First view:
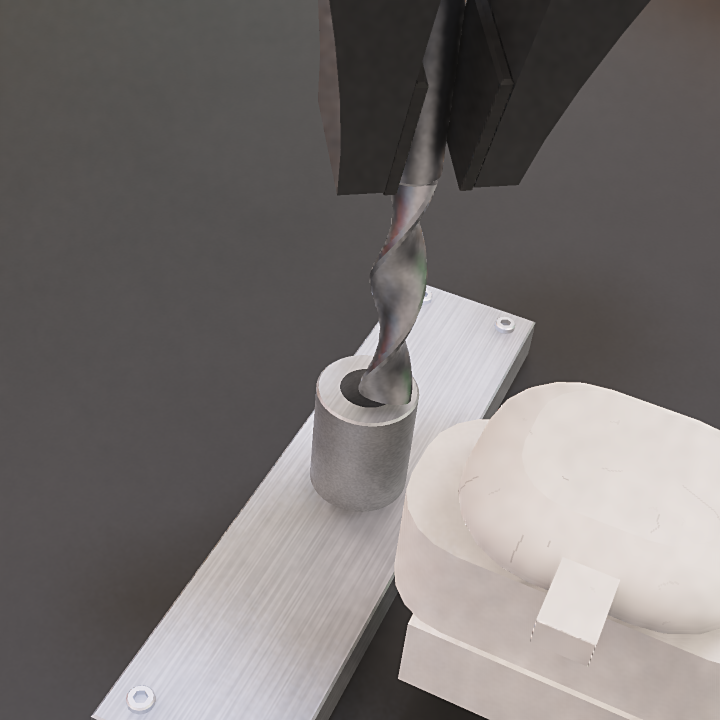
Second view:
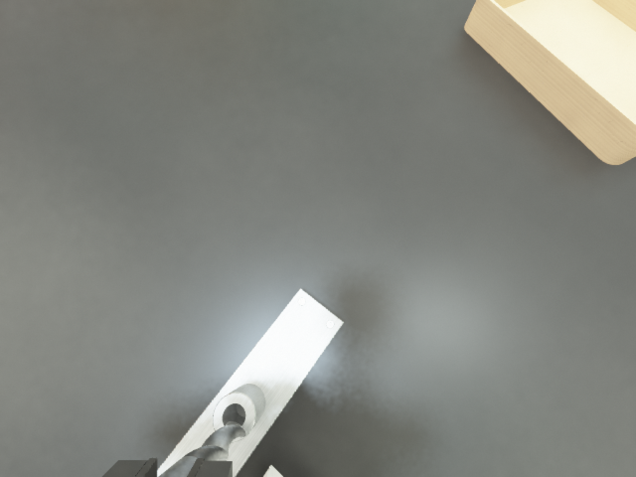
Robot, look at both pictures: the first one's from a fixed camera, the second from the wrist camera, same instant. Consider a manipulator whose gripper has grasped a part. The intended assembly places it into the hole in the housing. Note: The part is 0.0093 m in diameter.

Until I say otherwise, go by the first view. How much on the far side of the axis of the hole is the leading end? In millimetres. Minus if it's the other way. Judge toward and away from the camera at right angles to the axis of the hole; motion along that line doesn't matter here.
-3
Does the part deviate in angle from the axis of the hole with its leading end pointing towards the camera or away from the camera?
towards
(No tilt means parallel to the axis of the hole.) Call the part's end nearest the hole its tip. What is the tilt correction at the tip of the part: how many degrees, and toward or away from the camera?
2° away from the camera
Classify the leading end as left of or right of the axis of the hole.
right
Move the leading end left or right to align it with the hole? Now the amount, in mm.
left, 3 mm
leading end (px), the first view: (384, 395)
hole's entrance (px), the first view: (368, 388)
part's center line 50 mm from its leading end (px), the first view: (414, 138)
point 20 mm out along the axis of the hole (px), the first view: (378, 299)
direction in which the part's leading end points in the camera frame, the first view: [-0.07, 0.77, 0.63]
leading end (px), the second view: (236, 429)
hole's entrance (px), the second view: (233, 416)
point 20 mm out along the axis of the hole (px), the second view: (216, 433)
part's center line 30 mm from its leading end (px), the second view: (208, 456)
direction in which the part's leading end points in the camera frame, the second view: [0.00, 0.38, 0.92]
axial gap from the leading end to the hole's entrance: 2 mm
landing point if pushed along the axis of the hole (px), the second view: (237, 428)
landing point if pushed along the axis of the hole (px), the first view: (383, 402)
